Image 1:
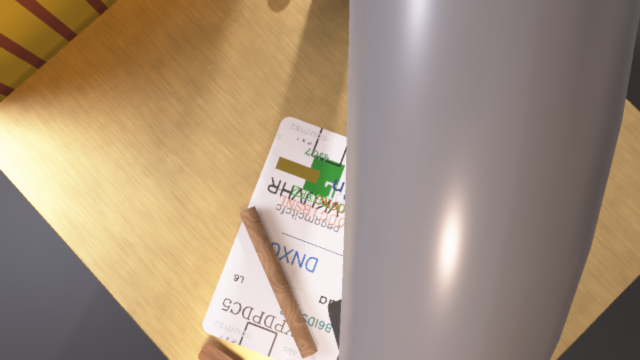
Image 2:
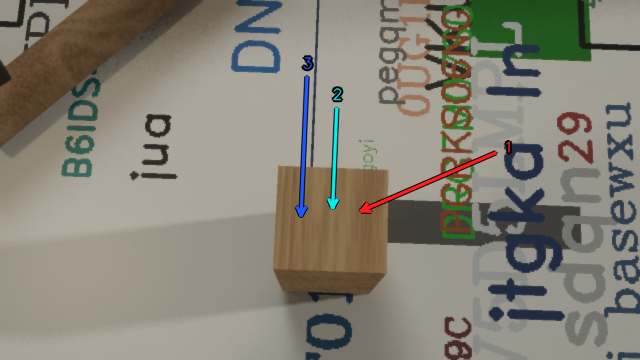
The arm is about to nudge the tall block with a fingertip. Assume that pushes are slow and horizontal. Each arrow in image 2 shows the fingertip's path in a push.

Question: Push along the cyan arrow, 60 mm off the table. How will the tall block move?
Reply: It starts to tip over.

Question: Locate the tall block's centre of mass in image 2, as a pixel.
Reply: [329, 237]
